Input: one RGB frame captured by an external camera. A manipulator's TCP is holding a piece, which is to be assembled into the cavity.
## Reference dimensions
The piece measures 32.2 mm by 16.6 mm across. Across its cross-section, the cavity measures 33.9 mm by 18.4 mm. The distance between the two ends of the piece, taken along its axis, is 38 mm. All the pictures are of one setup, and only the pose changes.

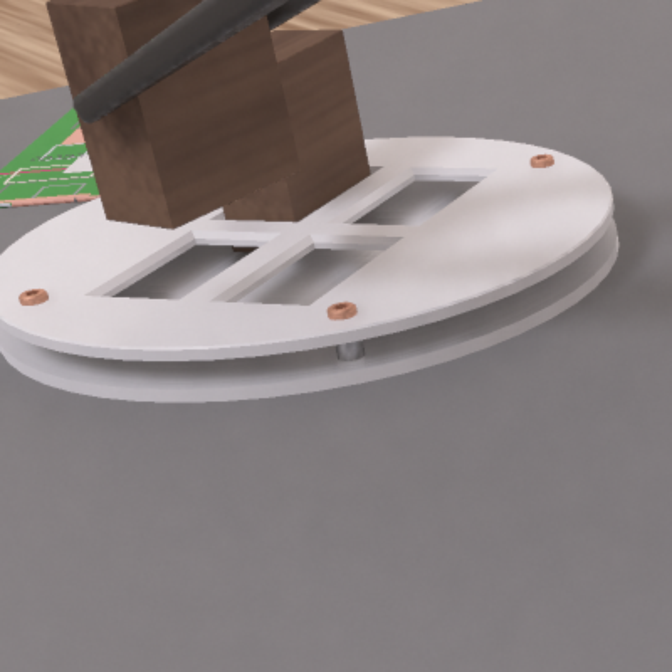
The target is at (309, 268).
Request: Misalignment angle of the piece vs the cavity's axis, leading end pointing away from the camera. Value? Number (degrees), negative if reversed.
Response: 1
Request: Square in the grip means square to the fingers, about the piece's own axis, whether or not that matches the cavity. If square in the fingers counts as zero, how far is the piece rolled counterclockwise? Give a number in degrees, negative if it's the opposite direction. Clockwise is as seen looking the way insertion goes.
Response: -13
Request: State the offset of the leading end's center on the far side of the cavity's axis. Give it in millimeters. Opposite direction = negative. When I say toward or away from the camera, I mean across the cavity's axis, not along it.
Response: -9

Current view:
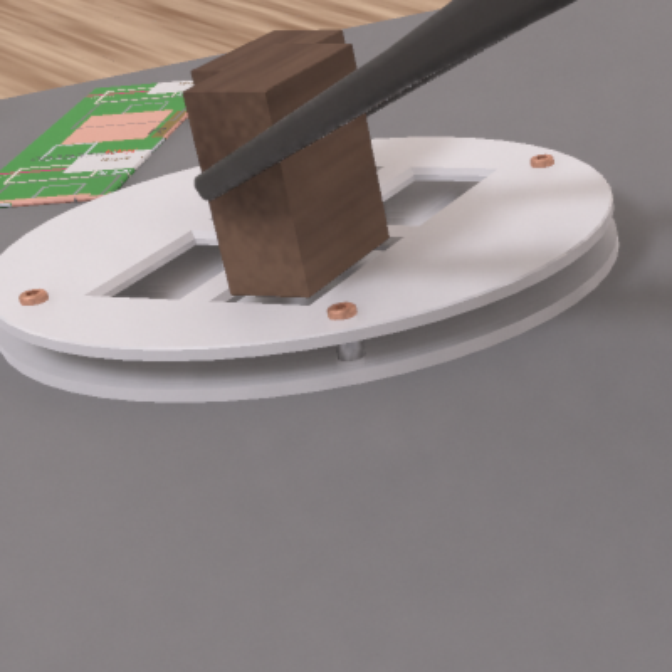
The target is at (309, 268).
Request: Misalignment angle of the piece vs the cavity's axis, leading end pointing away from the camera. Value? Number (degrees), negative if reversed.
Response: 0
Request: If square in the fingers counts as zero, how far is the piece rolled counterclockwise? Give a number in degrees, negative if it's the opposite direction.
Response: 5
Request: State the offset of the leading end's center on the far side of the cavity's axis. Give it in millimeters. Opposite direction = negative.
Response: 0

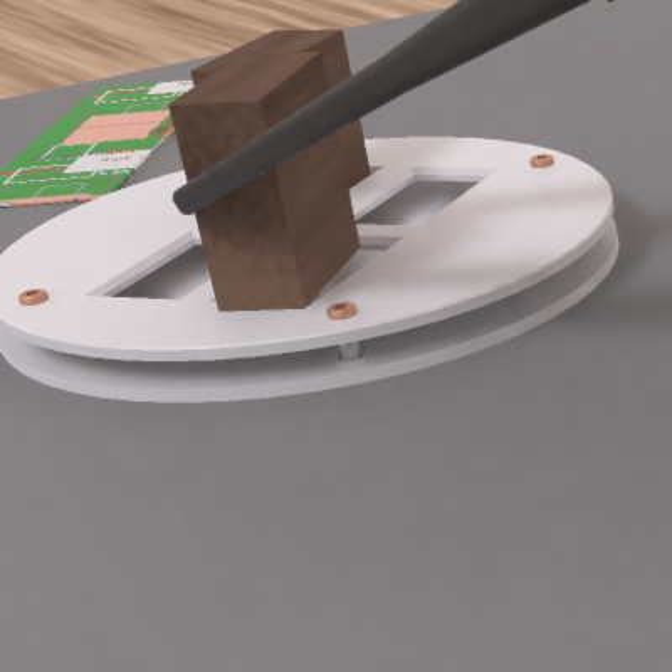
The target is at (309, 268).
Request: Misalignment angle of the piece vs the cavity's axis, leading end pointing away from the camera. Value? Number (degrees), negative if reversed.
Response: 0
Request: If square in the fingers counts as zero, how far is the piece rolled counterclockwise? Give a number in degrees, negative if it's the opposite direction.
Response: 12
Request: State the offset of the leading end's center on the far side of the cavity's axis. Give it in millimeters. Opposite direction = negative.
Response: -5

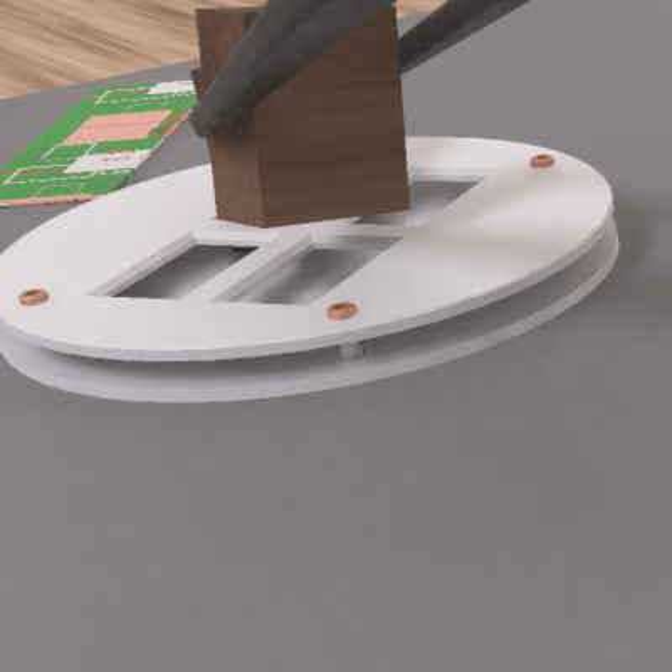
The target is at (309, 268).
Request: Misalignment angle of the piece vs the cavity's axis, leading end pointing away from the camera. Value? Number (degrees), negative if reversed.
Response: -9
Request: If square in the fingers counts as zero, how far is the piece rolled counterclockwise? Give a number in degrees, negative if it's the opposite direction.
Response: 0
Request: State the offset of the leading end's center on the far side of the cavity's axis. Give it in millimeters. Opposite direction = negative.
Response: 6

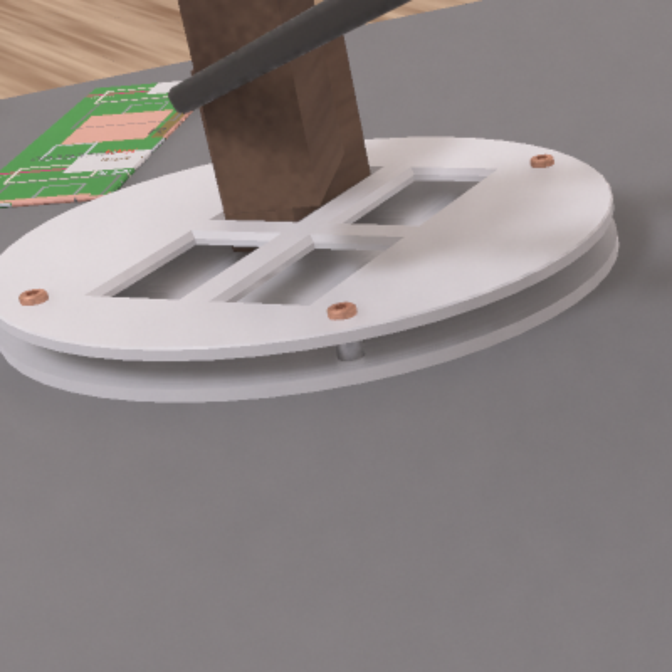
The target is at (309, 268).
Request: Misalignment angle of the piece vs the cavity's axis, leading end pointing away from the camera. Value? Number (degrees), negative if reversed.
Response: 0
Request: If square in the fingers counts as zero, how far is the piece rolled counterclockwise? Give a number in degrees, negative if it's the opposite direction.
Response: 21
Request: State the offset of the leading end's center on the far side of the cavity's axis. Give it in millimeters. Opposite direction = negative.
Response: 1

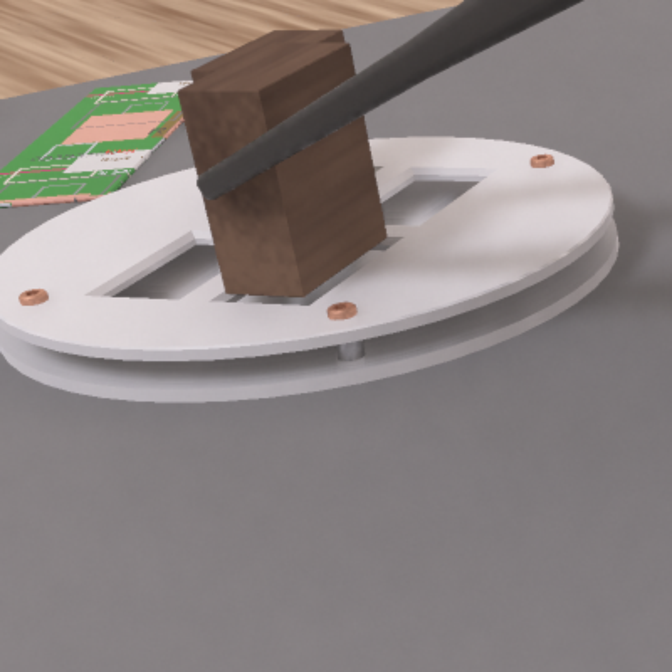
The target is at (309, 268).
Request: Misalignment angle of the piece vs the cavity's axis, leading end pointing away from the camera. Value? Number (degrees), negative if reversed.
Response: 0
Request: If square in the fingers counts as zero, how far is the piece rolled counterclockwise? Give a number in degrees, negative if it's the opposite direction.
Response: 0
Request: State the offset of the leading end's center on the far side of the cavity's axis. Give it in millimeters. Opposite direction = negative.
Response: 0

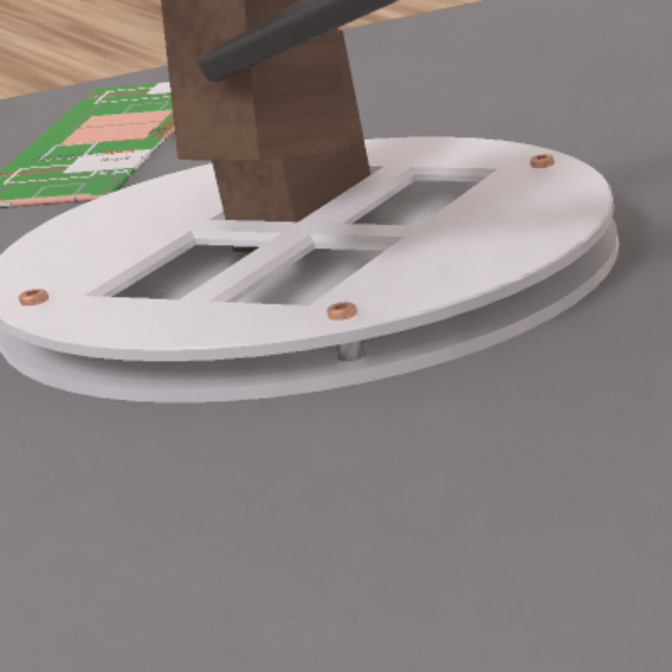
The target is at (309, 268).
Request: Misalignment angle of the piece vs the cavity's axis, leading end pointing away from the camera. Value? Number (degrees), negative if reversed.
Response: -11
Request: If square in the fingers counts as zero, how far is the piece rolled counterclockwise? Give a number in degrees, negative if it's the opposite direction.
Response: -21
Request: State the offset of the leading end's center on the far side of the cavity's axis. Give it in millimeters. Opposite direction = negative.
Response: 5
